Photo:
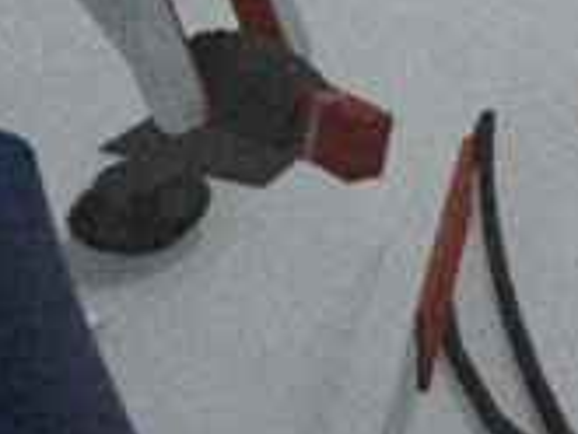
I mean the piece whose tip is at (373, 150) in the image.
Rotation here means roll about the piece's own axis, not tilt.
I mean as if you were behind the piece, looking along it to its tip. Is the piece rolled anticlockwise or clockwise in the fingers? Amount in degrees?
anticlockwise, 19°

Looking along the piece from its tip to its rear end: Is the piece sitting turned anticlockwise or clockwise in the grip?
clockwise

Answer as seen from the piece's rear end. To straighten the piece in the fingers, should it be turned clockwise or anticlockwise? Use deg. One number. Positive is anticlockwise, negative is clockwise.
-19
